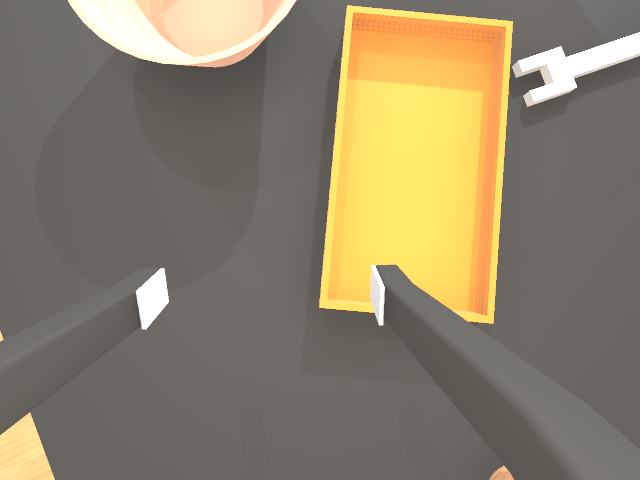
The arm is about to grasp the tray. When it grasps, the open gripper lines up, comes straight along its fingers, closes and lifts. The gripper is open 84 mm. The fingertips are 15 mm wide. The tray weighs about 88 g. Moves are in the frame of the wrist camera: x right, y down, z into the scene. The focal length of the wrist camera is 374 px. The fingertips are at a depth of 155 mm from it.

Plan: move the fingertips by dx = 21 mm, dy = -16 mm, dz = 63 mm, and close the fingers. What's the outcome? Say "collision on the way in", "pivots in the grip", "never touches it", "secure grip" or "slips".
never touches it
